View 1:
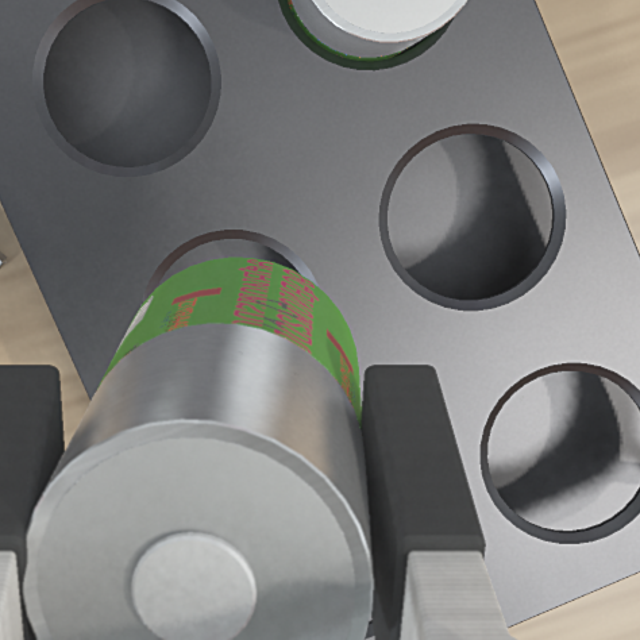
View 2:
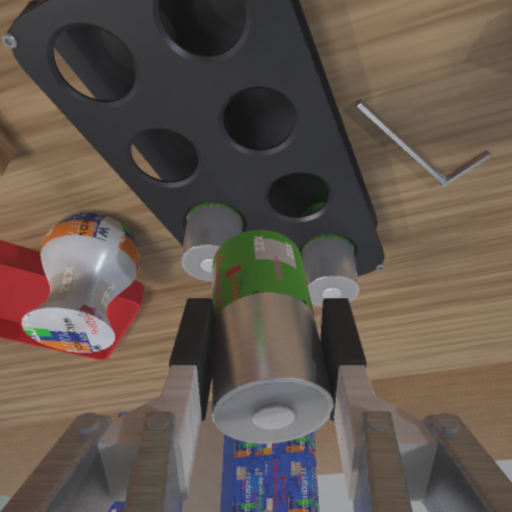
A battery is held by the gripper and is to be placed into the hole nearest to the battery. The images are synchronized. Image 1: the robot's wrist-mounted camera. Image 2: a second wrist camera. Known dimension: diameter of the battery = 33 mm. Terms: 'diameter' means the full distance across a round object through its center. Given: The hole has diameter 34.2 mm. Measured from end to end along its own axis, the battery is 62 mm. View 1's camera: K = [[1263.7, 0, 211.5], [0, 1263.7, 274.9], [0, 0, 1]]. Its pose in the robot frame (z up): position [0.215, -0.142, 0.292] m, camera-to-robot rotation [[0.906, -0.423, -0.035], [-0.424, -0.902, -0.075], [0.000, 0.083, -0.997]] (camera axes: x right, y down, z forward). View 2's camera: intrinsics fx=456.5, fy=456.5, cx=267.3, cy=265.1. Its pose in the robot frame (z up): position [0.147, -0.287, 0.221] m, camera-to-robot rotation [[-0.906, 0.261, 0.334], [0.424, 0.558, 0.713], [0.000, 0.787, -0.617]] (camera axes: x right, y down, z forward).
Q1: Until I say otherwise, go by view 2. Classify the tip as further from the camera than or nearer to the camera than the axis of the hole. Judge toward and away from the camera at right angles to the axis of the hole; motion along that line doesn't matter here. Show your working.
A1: Tip at [257, 265], hole at [258, 123]
Gap along the axis ≈ 83.1 mm
Pushed straight in, it lands at [259, 129]
Its miss has a component of 5.7 px further from the camera
Scale that way ≈ 1.79 px/mm
Offset = 5.7 / 1.79 = 3.2 mm
Answer: further
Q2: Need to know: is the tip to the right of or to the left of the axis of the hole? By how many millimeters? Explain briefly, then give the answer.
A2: Tip at [257, 265], hole at [258, 123]
Gap along the axis ≈ 83.1 mm
Pushed straight in, it lands at [259, 129]
Its miss has a component of 1.0 px to the right
Scale that way ≈ 2.09 px/mm
Offset = 1.0 / 2.09 = 0.5 mm
Answer: 0.5 mm right
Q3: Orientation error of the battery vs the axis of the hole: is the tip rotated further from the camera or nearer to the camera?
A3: further
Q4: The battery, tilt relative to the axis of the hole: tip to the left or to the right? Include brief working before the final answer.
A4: Tip at [257, 265]
50 mm back along its center line: [269, 380]
If it were straight, that would be at [255, 395]
The difference has a component of 14.3 px to the right
At about 3.39 px/mm, that's 14.3 / 3.39 = 4.2 mm
Its rear end leans asin(4.2 / 50) = 5° that way, so its tip points to the left
Answer: left
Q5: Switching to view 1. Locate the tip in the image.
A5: [239, 371]
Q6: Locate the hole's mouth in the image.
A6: [232, 322]
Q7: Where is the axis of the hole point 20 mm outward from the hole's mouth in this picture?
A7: [234, 335]
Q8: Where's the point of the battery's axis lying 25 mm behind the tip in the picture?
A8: [225, 439]
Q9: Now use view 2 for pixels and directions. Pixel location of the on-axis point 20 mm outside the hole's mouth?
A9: [258, 150]
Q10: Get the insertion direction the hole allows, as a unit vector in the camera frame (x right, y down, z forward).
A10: [0.00, -0.79, 0.62]
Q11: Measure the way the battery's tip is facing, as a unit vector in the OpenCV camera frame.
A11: [-0.09, -0.66, 0.74]
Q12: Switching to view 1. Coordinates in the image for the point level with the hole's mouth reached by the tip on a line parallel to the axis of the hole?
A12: [230, 306]
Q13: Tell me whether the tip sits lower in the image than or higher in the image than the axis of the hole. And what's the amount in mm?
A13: 3.2 mm higher
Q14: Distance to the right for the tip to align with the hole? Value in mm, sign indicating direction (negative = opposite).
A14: 0.4
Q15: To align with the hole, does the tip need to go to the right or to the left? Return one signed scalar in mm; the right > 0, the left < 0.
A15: 0.4
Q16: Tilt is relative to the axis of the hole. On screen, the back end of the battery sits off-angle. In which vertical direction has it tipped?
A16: Down
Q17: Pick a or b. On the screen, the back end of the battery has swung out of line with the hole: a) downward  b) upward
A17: a
